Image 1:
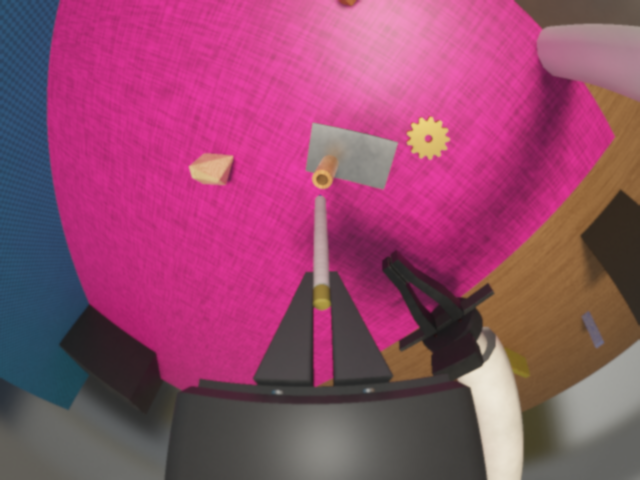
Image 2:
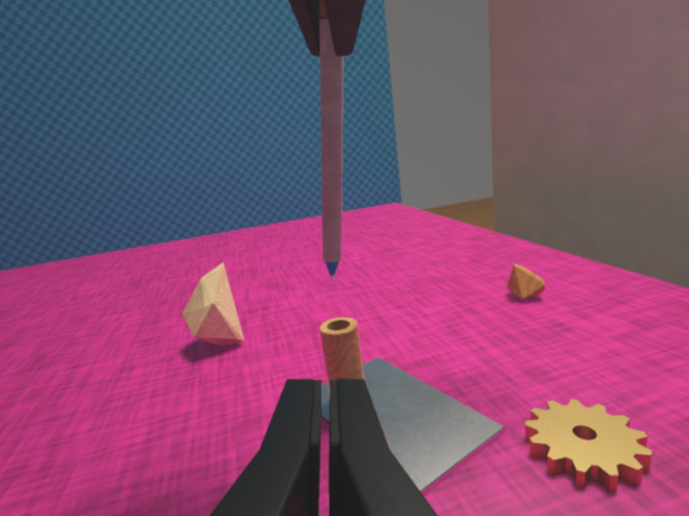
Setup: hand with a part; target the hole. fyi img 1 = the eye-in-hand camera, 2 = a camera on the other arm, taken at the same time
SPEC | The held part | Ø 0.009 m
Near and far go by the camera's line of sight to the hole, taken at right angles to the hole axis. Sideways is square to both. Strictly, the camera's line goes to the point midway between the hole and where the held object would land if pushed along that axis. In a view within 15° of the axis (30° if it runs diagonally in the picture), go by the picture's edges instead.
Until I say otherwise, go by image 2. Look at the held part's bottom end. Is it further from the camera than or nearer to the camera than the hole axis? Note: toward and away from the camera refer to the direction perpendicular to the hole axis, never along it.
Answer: nearer
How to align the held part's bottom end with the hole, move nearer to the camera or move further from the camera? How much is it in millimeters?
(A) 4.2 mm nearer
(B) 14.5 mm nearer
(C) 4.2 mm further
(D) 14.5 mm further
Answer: C
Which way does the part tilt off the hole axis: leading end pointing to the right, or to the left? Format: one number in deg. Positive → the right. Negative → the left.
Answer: -7.1
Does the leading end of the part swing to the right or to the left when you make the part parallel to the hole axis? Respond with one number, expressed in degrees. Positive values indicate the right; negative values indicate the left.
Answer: 7.1
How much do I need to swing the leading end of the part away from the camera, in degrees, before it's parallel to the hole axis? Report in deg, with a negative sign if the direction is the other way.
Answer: -8.9
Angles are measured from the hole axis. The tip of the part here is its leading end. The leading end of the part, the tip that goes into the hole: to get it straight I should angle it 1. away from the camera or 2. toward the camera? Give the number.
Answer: 2
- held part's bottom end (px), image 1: (320,194)
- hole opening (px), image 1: (322,179)
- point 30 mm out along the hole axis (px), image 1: (315,193)
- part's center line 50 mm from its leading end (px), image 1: (320,226)
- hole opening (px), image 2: (338,325)
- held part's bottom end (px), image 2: (332,279)
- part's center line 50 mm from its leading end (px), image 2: (332,175)
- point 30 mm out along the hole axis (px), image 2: (330,269)
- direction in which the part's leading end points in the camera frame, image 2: [-0.01, 0.91, 0.42]
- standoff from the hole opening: 26.1 mm
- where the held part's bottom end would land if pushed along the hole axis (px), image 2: (339,328)
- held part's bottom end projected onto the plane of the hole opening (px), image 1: (325,182)
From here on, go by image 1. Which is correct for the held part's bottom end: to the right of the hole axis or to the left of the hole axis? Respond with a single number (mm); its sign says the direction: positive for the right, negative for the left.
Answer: 4.0
